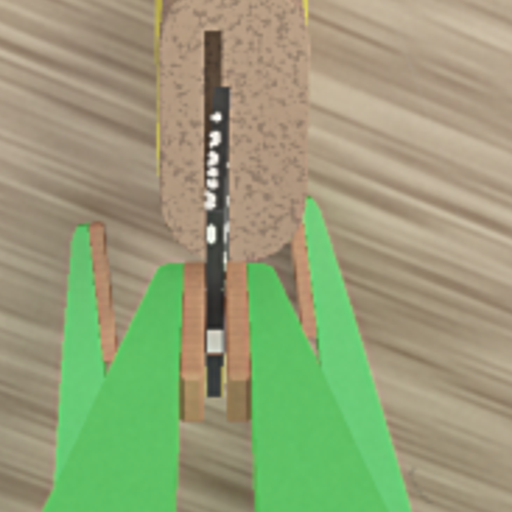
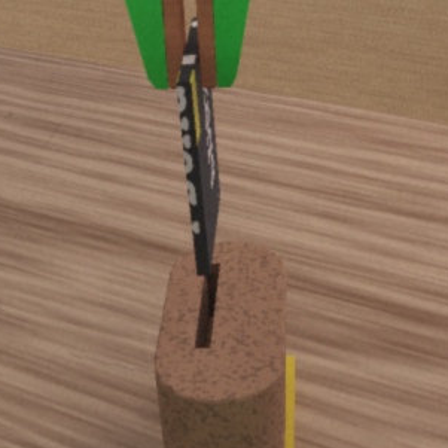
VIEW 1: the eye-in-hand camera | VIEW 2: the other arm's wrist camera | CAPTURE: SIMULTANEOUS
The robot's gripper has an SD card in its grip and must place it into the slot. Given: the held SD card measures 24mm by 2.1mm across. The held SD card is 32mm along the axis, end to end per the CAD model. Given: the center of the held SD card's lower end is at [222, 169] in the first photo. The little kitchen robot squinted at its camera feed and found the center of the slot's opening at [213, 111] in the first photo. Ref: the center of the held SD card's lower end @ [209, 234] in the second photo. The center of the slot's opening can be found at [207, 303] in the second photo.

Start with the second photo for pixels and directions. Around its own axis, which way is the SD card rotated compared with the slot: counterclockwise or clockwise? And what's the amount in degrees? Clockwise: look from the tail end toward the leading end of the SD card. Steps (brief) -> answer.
Across its leading end, its midline runs from [203, 234] to [215, 234]
Matched to the slot, that would run from [203, 234] to [215, 234]
So it's rolled about 0°
Answer: 0°
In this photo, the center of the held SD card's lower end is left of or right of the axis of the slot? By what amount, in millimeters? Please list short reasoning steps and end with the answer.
Leading end at [209, 234], slot at [207, 303]
Gap along the axis ≈ 15.2 mm
Pushed straight in, it lands at [213, 307]
Its miss has a component of 5.7 px right
Scale that way ≈ 5.68 px/mm
Offset = 5.7 / 5.68 = 1.0 mm
Answer: 1.0 mm right
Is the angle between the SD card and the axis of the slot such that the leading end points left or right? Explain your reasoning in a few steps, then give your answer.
Leading end at [209, 234]
30 mm back along its center line: [192, 60]
If it were straight, that would be at [199, 60]
The difference has a component of 6.2 px left
At about 6.89 px/mm, that's 6.2 / 6.89 = 0.9 mm
Its tail end leans asin(0.9 / 30) = 2° that way, so its leading end points right
Answer: Right
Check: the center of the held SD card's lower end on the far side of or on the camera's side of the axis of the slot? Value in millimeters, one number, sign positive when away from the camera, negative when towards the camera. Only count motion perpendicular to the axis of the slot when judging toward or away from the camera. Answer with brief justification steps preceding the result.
The second photo: leading end at [209, 234], slot at [207, 303]
The first photo: leading end at [222, 169], slot at [213, 111]
Let g be the gap along the axis, d the offset away from the second photo's camera, and s the offset to the right in the second photo
s ≈ 1.0 mm
In the second photo it looks 11.3 mm out along the axis: 0.8 g + 0.6 d = 11.3
In the first photo it looks 7.6 mm out along the axis: 0.43 g - 0.9 d - 0.1 s = 7.6
Solving: g = 15.1 mm, d = -1.3 mm
Answer: -1.3
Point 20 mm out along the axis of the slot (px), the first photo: [213, 178]
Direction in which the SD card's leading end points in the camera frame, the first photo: [0.03, -0.32, 0.95]
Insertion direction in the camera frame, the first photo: [0.00, -0.32, 0.95]
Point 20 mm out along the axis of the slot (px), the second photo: [201, 205]
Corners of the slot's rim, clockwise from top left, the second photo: [205, 263], [220, 263], [210, 348], [194, 348]
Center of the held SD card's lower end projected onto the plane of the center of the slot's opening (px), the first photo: [221, 118]
